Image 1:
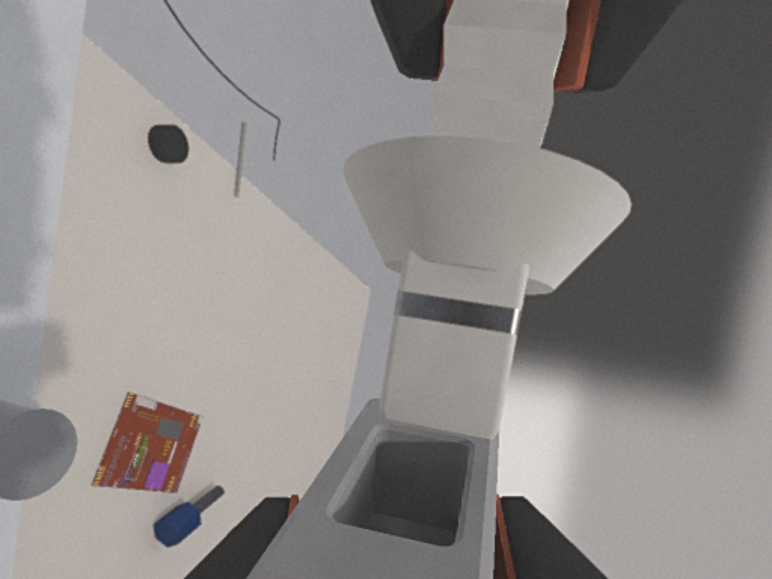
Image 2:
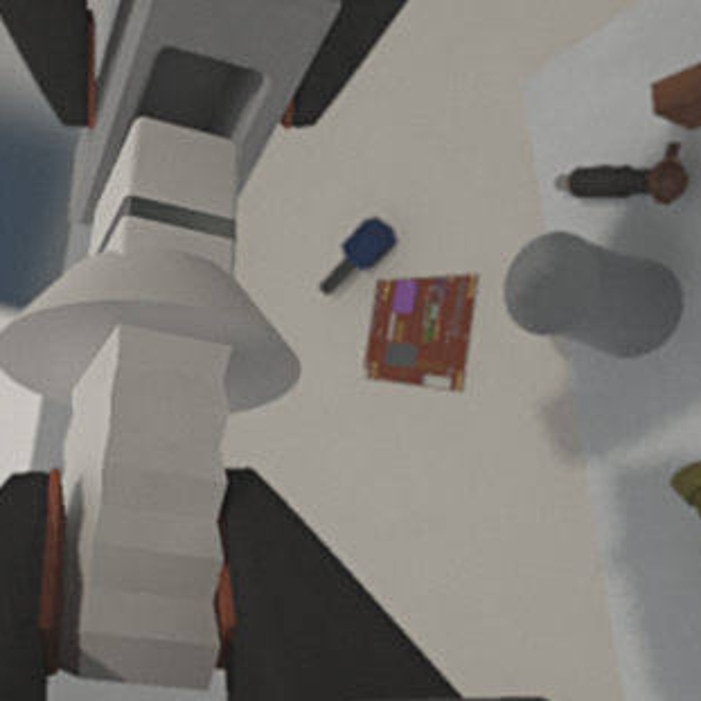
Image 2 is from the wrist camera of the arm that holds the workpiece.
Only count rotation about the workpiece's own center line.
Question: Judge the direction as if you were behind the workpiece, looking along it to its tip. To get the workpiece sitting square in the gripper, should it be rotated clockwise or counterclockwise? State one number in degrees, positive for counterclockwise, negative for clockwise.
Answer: +15
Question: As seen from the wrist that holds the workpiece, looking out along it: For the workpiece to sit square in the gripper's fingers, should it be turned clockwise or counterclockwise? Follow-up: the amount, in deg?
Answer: counterclockwise, 15 degrees
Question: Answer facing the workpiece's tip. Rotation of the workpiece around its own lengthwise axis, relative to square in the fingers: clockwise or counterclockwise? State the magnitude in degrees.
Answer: counterclockwise, 15 degrees
